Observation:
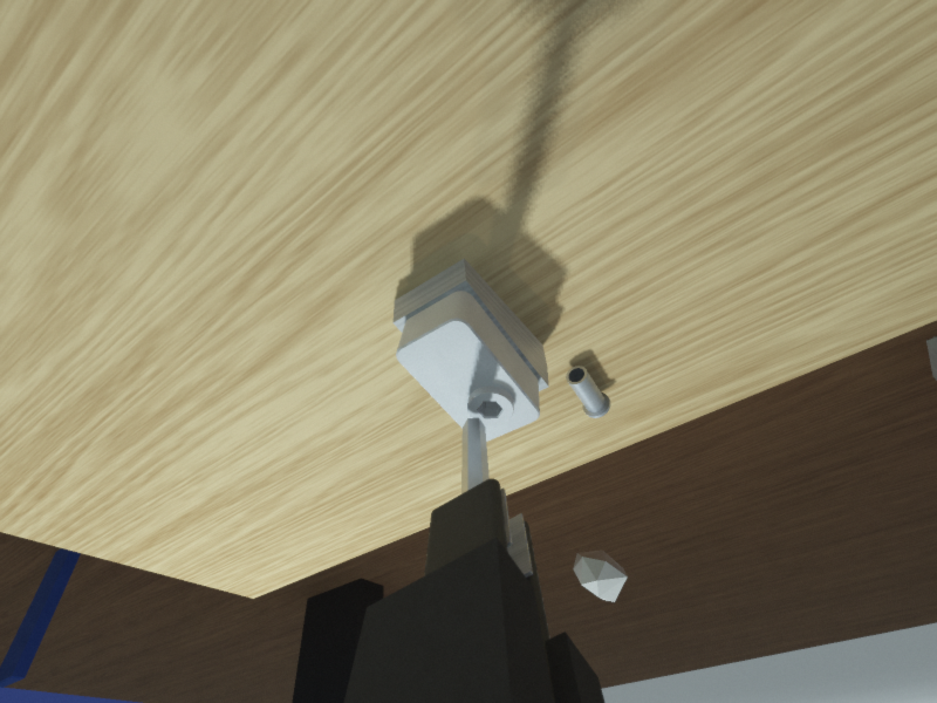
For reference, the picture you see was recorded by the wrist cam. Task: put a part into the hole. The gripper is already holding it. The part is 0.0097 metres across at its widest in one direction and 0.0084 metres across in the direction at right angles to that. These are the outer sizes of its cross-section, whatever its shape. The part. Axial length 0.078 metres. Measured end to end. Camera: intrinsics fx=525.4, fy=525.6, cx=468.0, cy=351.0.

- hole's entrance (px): (490, 409)
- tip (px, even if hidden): (473, 426)
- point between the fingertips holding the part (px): (480, 519)
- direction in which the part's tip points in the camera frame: [0.00, -0.29, 0.96]
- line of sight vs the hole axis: 43°
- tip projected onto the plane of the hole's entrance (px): (474, 418)
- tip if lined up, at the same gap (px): (490, 417)
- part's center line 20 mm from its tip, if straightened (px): (470, 462)
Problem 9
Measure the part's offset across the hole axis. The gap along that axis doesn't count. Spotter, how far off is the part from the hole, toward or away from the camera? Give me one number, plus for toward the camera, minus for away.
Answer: -6.0 mm
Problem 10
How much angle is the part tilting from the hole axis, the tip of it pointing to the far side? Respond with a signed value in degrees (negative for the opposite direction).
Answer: 21
